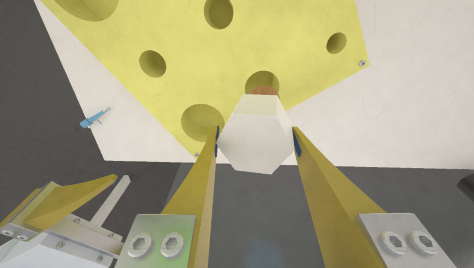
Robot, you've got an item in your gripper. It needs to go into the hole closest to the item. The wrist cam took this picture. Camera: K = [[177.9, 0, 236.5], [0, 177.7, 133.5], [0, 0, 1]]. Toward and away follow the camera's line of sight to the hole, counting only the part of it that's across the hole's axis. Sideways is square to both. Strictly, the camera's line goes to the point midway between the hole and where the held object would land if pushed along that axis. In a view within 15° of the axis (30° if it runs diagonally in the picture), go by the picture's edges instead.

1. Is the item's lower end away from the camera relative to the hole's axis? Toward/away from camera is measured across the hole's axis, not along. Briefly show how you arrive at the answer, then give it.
Tip at (263, 100), hole at (262, 88)
Gap along the axis ≈ 13.6 mm
Pushed straight in, it lands at (261, 95)
Its miss has a component of 5.9 px away from the camera
Scale that way ≈ 1.05 px/mm
Offset = 5.9 / 1.05 = 5.6 mm
So: Yes

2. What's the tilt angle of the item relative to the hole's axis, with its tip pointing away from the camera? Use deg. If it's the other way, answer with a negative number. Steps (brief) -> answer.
Tip at (263, 100)
50 mm back along its center line: (257, 128)
If it were straight, that would be at (274, 130)
The difference has a component of 6.9 px toward the camera
At about 1.4 px/mm, that's 6.9 / 1.4 = 4.9 mm
Its back end leans asin(4.9 / 50) = 6° that way, so its tip points away from the camera
So: 6
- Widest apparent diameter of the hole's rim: 36 px
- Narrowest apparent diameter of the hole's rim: 33 px
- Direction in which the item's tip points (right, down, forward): [0.20, -0.50, 0.84]
